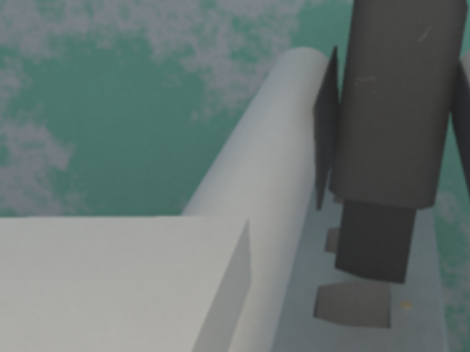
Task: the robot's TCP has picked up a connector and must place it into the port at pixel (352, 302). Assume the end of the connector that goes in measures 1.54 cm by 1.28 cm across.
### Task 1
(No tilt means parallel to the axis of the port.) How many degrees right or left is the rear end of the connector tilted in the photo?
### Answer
6° right.
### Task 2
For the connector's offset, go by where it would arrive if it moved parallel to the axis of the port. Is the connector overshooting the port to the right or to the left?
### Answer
right
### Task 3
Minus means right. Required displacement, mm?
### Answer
2.8 mm
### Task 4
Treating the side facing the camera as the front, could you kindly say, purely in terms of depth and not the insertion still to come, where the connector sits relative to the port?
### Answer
Behind it
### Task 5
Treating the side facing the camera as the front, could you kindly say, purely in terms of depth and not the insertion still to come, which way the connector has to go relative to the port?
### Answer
Toward the front
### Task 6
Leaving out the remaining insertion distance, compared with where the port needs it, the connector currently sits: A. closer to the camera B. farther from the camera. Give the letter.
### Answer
B
